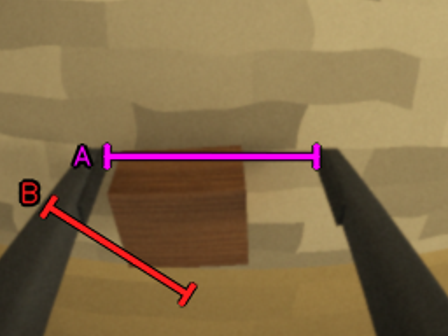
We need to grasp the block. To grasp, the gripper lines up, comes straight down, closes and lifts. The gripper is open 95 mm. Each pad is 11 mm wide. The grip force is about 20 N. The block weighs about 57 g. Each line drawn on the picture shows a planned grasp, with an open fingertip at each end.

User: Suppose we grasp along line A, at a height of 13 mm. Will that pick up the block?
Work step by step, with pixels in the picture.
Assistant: Open fingertips: (107, 156) and (316, 156)
Way in: clear.
The fingers overlap it by 20 mm from their tips.
They meet a corner or a slope.
That's too steep for friction to hold.
Answer: No
